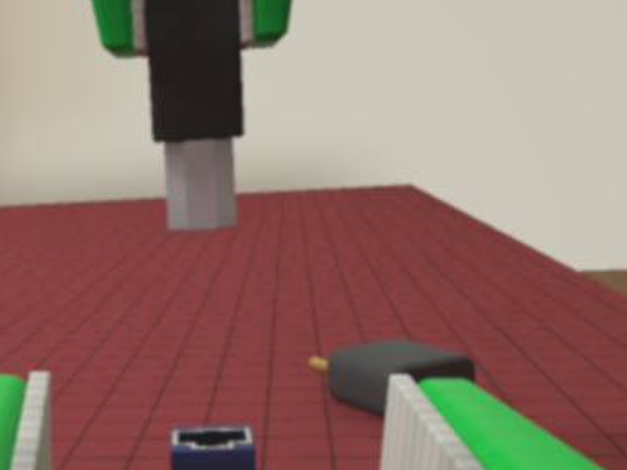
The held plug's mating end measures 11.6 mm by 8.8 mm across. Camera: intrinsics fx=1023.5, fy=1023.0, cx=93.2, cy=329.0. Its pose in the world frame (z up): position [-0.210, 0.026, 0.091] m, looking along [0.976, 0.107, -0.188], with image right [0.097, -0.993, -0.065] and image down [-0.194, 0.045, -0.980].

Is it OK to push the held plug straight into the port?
Yes. It's lined up and straight, so push it straight in.
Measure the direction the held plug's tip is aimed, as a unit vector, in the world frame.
[0.00, 0.00, -1.00]
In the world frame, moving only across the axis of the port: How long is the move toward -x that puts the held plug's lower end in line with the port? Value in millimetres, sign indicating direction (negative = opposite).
0.0
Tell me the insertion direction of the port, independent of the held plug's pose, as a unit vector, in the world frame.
[0.00, 0.00, -1.00]
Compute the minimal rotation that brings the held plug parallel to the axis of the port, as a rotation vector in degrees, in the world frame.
[0, 0, 0]
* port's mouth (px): [211, 436]
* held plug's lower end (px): [202, 227]
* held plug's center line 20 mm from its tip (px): [196, 110]
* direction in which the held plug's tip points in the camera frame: [0.07, 0.98, 0.19]
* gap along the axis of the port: 37.9 mm
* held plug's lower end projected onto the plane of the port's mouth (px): [211, 436]
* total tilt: 0 deg
